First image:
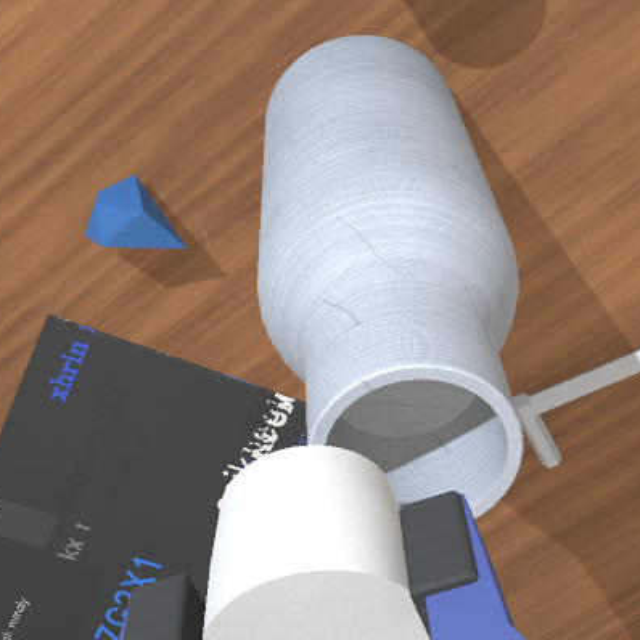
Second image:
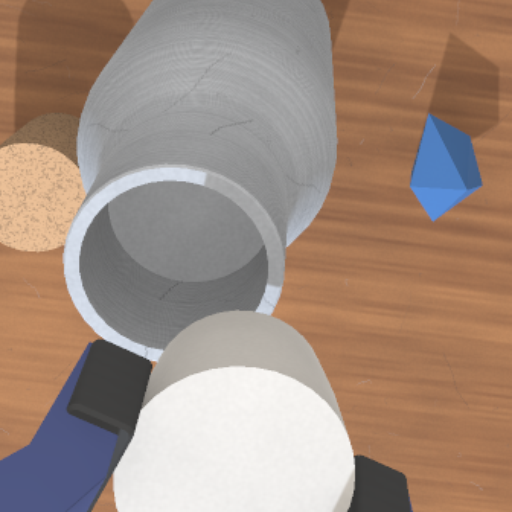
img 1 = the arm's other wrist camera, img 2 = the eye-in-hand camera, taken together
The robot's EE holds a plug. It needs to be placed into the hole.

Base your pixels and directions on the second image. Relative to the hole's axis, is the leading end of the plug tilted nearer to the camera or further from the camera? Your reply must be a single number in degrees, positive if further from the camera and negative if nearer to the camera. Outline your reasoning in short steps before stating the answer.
Leading end at (238, 392)
20 mm back along its center line: (235, 465)
If it were straight, that would be at (227, 481)
The difference has a component of 16.3 px nearer to the camera
At about 6.34 px/mm, that's 16.3 / 6.34 = 2.6 mm
Its tail end leans asin(2.6 / 20) = 7° that way, so its leading end points further from the camera
Answer: 7
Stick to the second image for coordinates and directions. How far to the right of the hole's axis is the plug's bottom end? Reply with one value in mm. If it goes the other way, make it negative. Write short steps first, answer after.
Leading end at (238, 392), hole at (174, 268)
Gap along the axis ≈ 12.9 mm
Pushed straight in, it lands at (243, 345)
Its miss has a component of 83.5 px to the right
Scale that way ≈ 6.1 px/mm
Offset = 83.5 / 6.1 = 13.7 mm
Answer: 13.7
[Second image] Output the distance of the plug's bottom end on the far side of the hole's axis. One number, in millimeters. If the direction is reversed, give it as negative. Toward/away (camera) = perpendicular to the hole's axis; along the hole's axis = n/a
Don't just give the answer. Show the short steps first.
The second image: leading end at (238, 392), hole at (174, 268)
The first image: leading end at (307, 506), hole at (416, 455)
Let g be the gap along the axis, d the offset away from the second image's camera, and s the offset to the right in the second image
s ≈ 13.7 mm
In the second image it looks 15.6 mm out along the axis: 0.48 g + 0.87 d - 0.07 s = 15.6
In the first image it looks 5.1 mm out along the axis: 0.65 g - 0.68 d + 0.35 s = 5.1
Solving: g = 12.9 mm, d = 11.9 mm
Answer: 11.9
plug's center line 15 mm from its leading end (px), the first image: (315, 592)
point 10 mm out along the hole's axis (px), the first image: (423, 498)
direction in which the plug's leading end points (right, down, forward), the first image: [-0.08, -0.52, 0.85]
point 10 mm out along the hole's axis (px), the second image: (165, 299)
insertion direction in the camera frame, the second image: [-0.03, -0.27, 0.96]
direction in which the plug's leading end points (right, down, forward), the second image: [-0.09, -0.15, 0.98]
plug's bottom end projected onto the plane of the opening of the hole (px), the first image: (306, 451)
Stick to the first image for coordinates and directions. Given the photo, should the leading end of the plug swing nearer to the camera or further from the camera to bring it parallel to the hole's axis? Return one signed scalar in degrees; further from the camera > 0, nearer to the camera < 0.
7
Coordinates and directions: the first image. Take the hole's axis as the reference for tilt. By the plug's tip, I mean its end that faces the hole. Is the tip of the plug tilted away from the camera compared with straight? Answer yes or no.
no
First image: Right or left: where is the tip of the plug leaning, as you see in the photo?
left
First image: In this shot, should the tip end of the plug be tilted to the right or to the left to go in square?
It should be tilted to the right.
